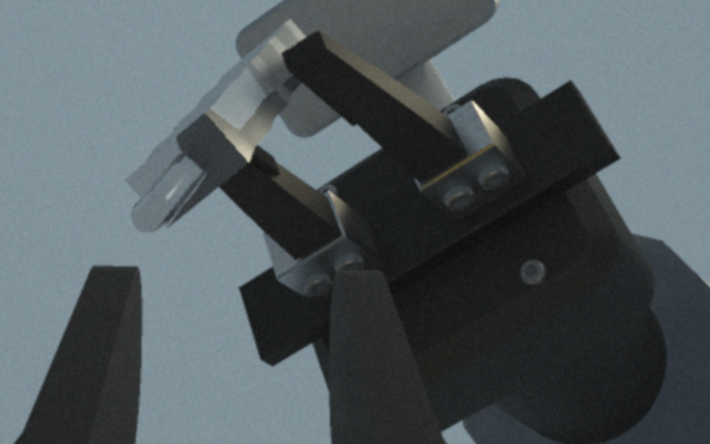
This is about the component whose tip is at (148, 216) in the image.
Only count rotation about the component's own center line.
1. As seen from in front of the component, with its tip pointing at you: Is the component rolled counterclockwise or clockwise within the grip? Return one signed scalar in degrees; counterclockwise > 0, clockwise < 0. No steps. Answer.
+6
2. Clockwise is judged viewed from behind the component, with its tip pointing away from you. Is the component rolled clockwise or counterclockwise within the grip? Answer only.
clockwise
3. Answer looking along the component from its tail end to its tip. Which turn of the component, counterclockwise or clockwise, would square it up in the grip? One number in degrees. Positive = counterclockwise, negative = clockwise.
+6
